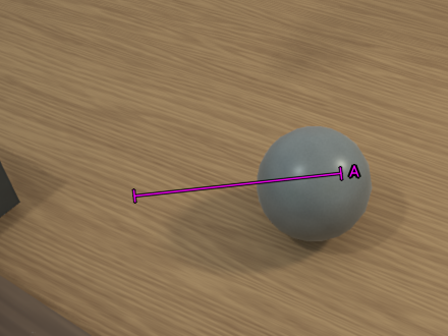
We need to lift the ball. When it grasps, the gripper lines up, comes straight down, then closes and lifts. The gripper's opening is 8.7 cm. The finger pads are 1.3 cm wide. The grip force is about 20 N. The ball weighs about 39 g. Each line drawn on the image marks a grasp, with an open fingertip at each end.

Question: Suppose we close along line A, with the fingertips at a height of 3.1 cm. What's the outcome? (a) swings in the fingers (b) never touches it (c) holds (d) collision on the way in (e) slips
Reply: d
